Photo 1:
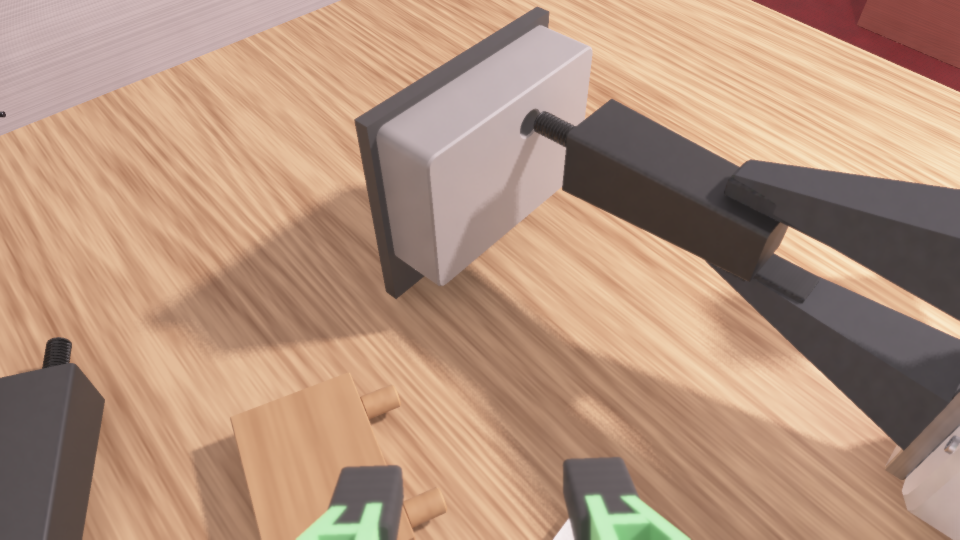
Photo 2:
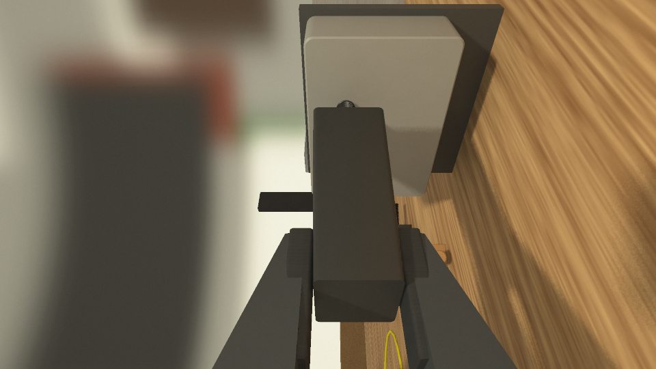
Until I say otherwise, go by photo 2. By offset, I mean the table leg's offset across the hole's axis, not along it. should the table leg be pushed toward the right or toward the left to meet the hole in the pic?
toward the left
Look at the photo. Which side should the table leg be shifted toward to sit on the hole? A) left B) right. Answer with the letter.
A
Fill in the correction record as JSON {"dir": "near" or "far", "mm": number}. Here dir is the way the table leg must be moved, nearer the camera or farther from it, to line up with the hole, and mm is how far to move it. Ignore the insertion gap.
{"dir": "far", "mm": 5.2}
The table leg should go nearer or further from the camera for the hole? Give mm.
Further, 5.2 mm.
